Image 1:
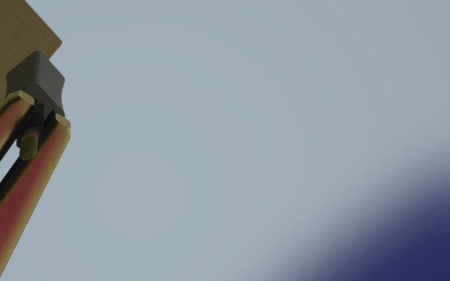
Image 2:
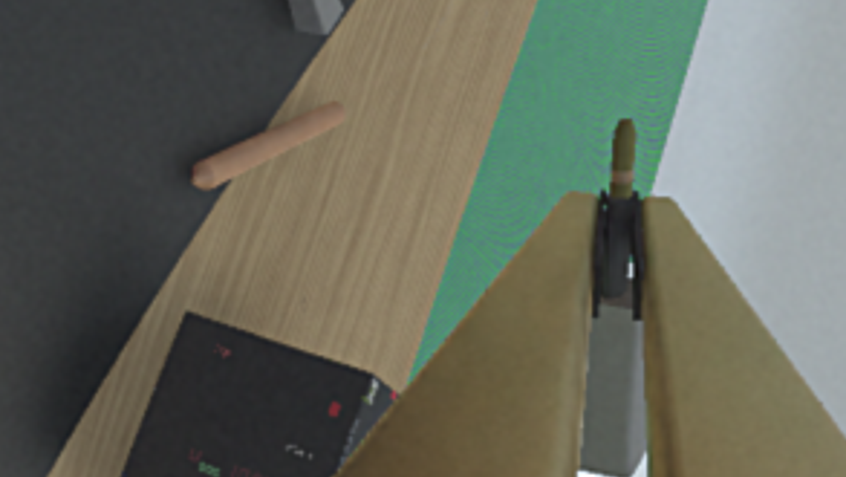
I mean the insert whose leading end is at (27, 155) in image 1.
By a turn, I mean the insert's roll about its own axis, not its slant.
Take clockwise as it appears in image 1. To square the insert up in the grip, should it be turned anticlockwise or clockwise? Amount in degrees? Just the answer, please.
16° anticlockwise
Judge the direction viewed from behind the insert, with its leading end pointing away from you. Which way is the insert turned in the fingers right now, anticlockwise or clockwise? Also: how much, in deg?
16° anticlockwise
